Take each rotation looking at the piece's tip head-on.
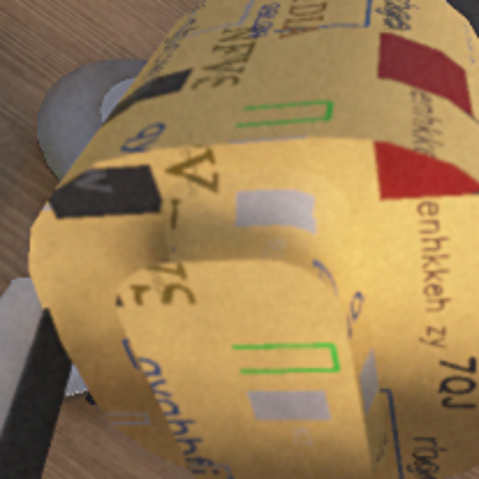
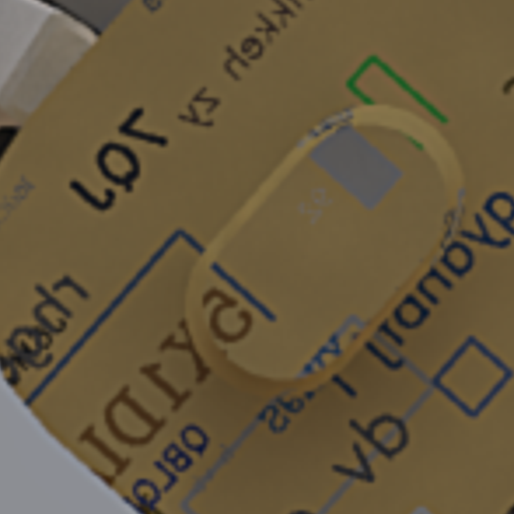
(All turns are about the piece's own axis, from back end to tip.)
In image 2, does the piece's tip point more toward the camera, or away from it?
Toward
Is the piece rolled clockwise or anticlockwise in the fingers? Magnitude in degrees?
8 deg clockwise
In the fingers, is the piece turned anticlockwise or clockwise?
Clockwise
